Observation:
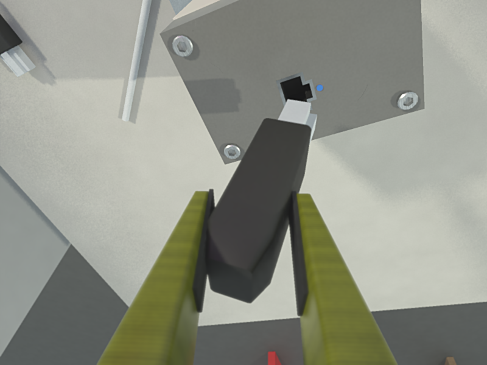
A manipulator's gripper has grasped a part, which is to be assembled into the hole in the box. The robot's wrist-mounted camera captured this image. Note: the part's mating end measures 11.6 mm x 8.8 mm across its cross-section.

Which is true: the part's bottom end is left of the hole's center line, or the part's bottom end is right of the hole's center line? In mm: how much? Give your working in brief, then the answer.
Leading end at [297, 118], hole at [294, 95]
Gap along the axis ≈ 17.1 mm
Pushed straight in, it lands at [293, 94]
Its miss has a component of 0.8 px left
Scale that way ≈ 3.03 px/mm
Offset = 0.8 / 3.03 = 0.3 mm
Answer: left, 0.3 mm

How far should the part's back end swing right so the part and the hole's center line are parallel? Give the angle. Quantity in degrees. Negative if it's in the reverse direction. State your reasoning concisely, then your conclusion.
Leading end at [297, 118]
50 mm back along its center line: [239, 257]
If it were straight, that would be at [318, 253]
The difference has a component of 80.7 px left
At about 5.53 px/mm, that's 80.7 / 5.53 = 14.6 mm
Its back end leans asin(14.6 / 50) = 17° that way, so its leading end points right
Answer: 17

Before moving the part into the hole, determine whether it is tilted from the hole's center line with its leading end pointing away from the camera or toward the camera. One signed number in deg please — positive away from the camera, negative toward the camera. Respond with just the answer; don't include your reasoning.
-2

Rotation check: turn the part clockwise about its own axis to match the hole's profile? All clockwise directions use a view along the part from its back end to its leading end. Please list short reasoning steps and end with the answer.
Across its leading end, its midline runs from [282, 115] to [312, 120]
Matched to the hole, that would run from [283, 120] to [312, 116]
So it's rolled about 21° clockwise
Answer: no
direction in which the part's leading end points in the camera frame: [0.33, -0.66, 0.67]
